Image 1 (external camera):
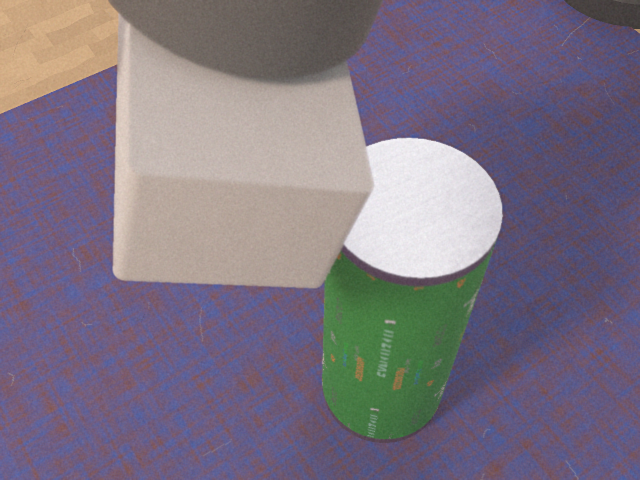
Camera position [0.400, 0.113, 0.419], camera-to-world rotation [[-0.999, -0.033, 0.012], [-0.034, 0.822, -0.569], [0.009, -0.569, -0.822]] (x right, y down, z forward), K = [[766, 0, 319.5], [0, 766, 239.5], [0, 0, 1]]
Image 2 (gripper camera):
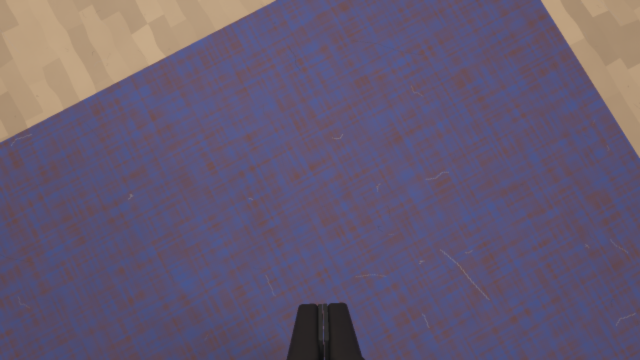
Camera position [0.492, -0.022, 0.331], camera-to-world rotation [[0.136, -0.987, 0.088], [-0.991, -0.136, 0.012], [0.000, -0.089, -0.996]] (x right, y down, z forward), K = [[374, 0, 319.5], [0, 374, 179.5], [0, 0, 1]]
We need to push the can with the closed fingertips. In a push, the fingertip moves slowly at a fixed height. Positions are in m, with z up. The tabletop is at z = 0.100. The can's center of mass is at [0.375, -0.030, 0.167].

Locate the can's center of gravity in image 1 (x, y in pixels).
[394, 311]
